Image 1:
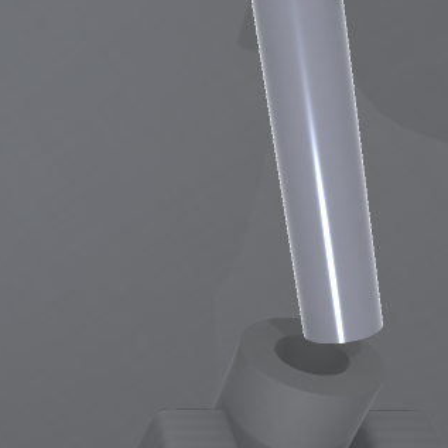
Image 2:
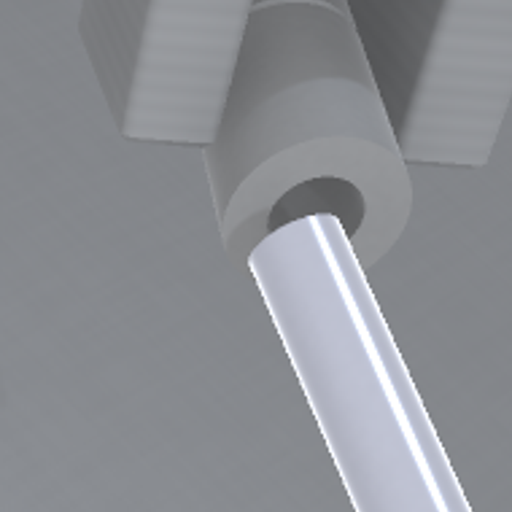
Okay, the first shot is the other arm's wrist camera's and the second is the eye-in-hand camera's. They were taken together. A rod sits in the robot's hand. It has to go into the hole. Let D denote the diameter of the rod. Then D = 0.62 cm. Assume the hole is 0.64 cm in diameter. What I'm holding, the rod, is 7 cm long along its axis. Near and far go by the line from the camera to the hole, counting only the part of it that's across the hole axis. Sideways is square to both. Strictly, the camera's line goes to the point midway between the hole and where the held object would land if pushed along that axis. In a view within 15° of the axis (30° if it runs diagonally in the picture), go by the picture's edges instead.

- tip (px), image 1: (342, 329)
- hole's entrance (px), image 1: (311, 354)
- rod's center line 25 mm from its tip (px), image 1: (304, 57)
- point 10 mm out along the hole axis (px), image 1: (353, 263)
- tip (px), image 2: (293, 243)
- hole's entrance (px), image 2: (315, 217)
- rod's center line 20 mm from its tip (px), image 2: (410, 505)
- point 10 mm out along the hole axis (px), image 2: (343, 312)
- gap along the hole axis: 2.7 mm
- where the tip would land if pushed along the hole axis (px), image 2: (287, 218)
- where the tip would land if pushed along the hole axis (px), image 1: (331, 353)

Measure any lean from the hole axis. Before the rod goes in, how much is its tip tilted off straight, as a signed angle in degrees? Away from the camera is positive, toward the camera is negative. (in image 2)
-25.7°

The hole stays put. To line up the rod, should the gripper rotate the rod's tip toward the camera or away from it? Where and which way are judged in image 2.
Rotate the tip 25.7° away from the camera.

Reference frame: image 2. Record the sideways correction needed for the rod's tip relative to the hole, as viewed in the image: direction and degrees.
Right, 7.2°

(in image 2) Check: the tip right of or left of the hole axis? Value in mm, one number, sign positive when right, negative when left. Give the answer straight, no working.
-1.8

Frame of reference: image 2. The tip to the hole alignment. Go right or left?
right

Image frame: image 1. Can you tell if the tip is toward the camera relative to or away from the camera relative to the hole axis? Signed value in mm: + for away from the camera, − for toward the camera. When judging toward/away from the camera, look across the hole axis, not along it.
1.3

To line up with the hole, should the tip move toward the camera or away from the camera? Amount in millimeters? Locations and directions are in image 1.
toward, 1.3 mm
